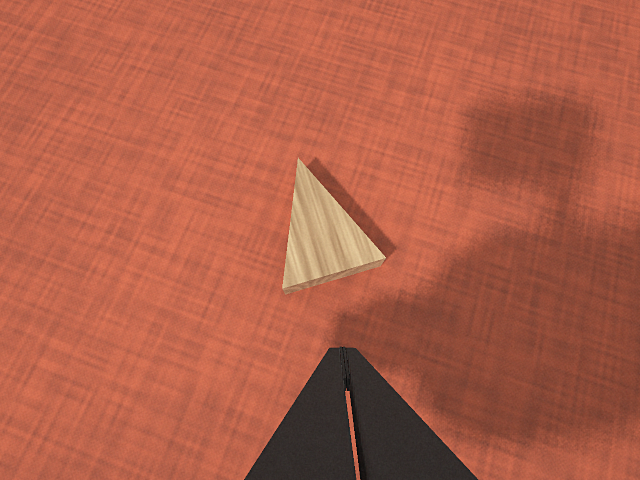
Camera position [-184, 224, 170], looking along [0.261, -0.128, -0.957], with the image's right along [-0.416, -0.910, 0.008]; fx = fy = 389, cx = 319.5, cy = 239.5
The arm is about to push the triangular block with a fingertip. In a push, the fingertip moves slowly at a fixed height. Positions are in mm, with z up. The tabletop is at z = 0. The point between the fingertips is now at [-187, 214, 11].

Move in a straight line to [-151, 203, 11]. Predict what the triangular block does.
It slides along with almost no turn.
